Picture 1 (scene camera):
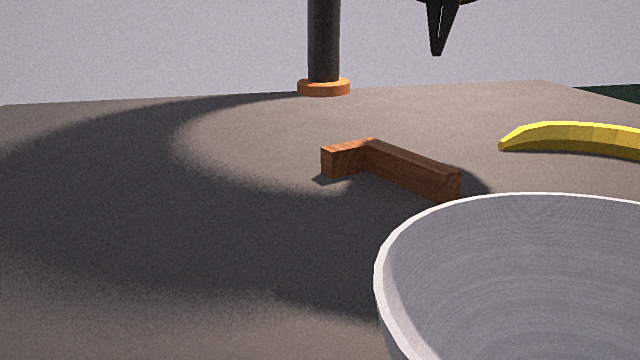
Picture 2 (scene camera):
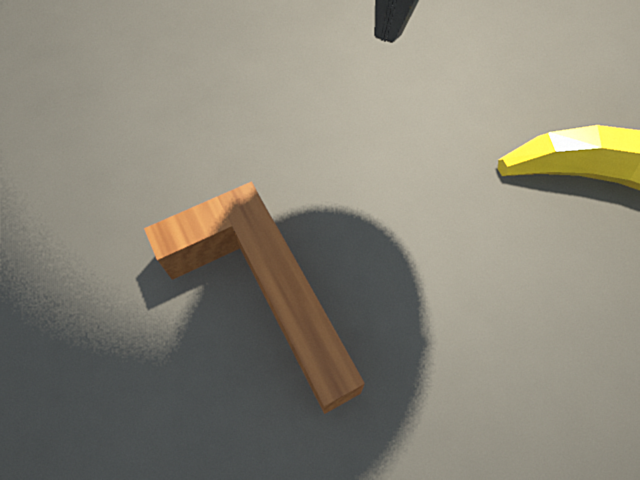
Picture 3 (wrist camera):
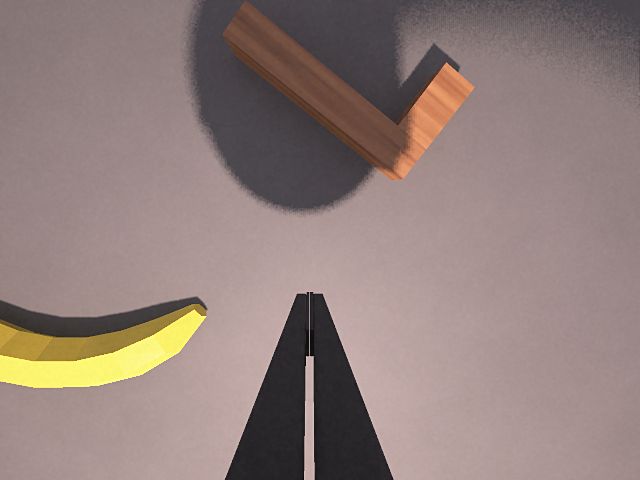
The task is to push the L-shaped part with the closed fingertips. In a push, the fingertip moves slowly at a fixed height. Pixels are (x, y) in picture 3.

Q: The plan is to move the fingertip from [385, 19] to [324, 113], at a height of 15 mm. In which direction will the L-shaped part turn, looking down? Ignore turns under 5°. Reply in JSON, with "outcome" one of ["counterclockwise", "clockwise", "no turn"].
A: {"outcome": "counterclockwise"}
